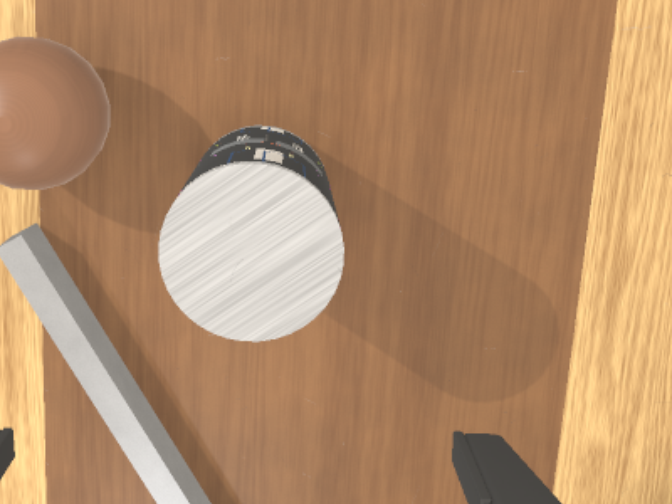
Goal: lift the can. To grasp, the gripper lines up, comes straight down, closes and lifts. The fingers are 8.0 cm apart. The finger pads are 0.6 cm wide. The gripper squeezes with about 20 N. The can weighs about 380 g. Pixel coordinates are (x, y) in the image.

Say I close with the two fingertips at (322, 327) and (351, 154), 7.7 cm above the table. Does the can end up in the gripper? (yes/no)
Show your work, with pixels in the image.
Way in: clear.
The fingers overlap it by 3.3 cm from their tips.
They only catch its edge, so the first finger pushes it aside.
Answer: no
